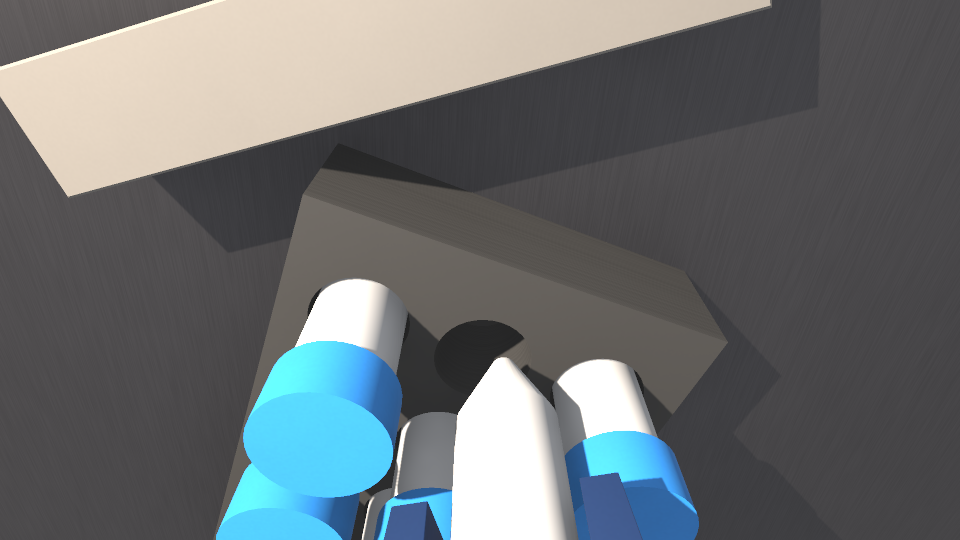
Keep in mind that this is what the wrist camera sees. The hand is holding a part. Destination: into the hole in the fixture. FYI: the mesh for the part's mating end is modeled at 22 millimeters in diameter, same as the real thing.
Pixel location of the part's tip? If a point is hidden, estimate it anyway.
(503, 366)
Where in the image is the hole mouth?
(482, 360)
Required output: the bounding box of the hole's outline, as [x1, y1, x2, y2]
[434, 320, 531, 396]
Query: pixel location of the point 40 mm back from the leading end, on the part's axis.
(512, 508)
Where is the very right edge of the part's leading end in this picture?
(514, 365)
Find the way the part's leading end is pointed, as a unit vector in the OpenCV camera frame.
[0.00, -0.50, 0.87]
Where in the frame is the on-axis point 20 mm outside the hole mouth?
(483, 419)
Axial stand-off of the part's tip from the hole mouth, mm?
2.4 mm
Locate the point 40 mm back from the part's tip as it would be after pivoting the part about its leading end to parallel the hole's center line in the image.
(511, 508)
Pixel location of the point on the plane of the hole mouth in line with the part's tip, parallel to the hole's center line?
(503, 359)
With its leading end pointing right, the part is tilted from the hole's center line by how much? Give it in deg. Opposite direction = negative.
-0.2
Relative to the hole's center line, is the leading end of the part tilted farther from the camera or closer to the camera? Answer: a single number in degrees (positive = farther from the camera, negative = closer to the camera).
0.1
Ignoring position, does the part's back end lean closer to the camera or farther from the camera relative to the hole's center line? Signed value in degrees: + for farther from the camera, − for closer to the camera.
-0.1
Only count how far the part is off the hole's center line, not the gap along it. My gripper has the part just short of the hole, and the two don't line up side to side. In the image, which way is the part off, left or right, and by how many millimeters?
Right, 5.0 mm
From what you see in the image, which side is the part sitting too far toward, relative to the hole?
The right
